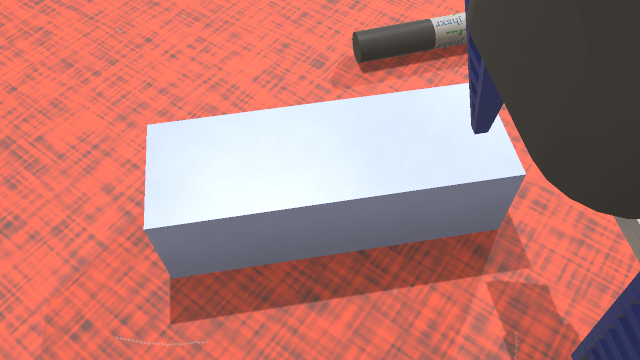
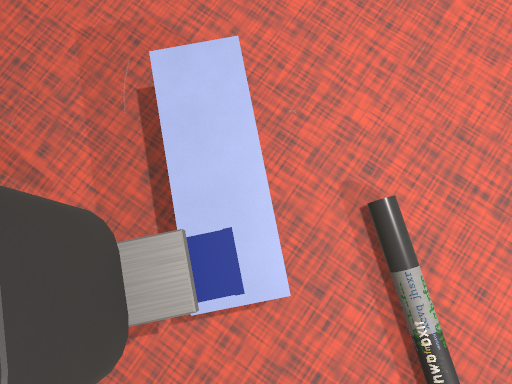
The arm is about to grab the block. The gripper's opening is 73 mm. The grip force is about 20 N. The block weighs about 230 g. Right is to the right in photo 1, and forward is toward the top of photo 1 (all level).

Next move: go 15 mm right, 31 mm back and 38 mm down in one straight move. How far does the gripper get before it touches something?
All the way
